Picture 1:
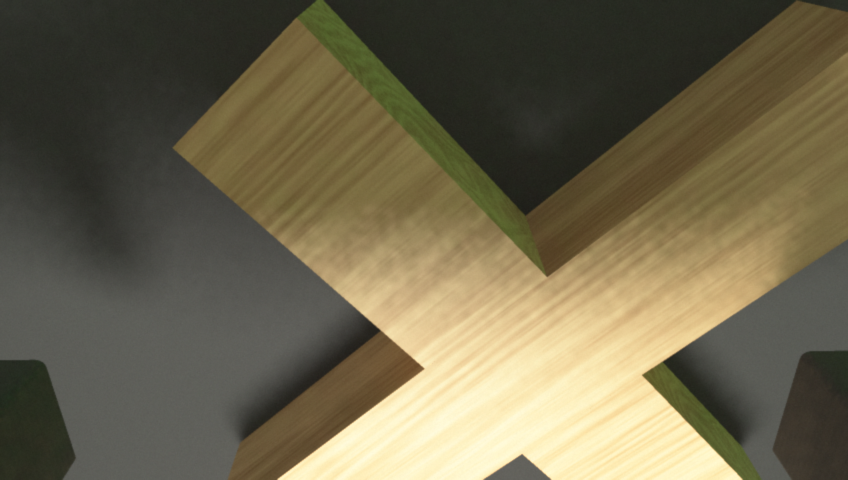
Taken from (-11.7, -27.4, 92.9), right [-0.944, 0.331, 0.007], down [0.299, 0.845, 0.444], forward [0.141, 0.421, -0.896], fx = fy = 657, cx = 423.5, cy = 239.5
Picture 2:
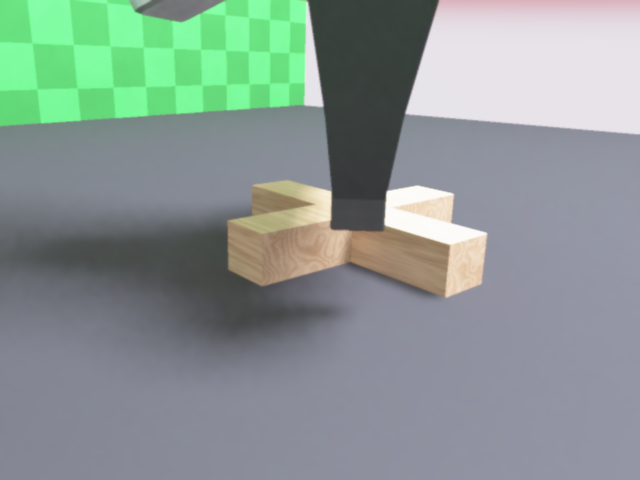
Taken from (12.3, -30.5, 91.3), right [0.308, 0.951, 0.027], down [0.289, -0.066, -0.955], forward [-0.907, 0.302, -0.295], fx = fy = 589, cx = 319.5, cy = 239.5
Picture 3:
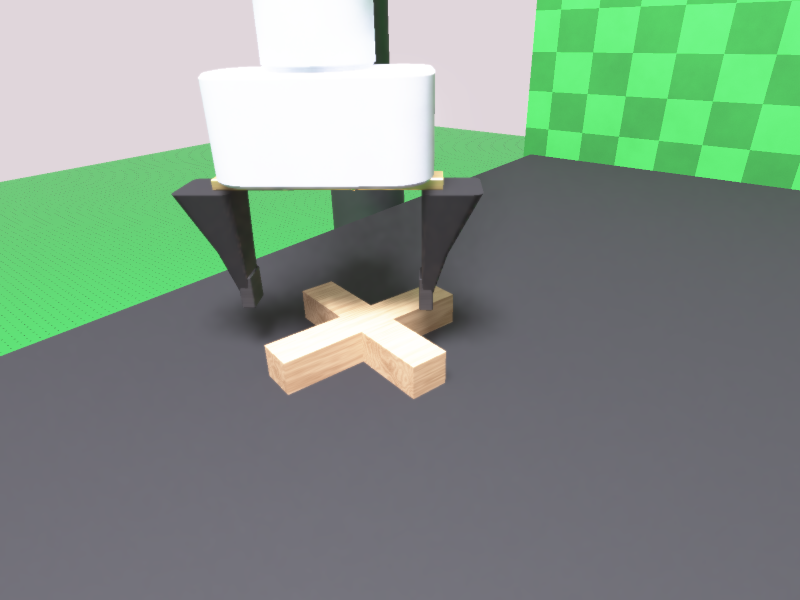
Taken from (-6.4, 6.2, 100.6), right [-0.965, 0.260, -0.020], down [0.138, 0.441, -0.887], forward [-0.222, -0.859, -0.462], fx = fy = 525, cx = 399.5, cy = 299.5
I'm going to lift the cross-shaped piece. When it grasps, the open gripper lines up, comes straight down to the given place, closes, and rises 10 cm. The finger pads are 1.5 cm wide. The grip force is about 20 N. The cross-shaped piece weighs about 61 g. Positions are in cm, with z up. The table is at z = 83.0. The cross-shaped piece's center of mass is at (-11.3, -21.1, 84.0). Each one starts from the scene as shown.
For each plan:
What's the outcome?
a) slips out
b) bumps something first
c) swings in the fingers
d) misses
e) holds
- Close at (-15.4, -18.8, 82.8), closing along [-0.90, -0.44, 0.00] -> b
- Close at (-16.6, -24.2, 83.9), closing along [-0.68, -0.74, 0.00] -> b
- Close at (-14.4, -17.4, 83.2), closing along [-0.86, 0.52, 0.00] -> b
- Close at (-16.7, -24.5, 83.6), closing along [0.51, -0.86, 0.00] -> e
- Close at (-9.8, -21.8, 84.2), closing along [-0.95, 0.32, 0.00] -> e
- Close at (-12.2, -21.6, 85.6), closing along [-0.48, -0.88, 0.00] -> d
